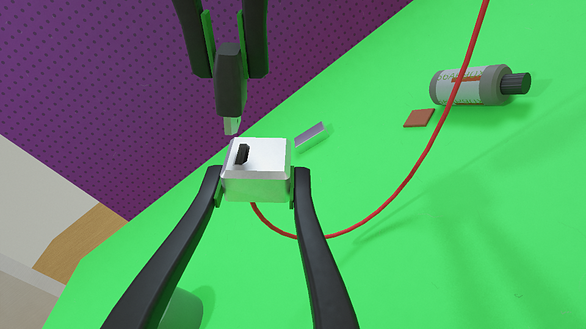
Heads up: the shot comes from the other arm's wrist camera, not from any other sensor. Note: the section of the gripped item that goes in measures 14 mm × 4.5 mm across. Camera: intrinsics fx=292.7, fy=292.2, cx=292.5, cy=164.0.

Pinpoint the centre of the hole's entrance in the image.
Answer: (242, 153)
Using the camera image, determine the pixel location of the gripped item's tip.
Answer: (233, 126)
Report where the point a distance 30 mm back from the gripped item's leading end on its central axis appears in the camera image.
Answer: (229, 51)
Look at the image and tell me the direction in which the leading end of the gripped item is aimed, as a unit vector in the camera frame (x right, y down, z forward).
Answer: [-0.08, 0.78, 0.61]
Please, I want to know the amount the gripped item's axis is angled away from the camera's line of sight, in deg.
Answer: 59°
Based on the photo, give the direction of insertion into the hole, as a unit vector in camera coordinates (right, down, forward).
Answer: [-0.02, 0.76, 0.65]
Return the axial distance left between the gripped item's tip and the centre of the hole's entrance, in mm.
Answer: 11 mm
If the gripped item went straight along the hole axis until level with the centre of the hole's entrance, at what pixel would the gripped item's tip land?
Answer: (236, 148)
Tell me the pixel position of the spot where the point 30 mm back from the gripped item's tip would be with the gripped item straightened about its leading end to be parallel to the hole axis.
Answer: (223, 52)
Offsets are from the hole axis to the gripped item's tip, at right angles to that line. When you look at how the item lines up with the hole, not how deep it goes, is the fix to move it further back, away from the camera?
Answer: No
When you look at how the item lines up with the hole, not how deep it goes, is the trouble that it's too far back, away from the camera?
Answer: Yes
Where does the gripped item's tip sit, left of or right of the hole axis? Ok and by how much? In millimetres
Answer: Left, 2 mm
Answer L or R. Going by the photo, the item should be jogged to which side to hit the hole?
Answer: R
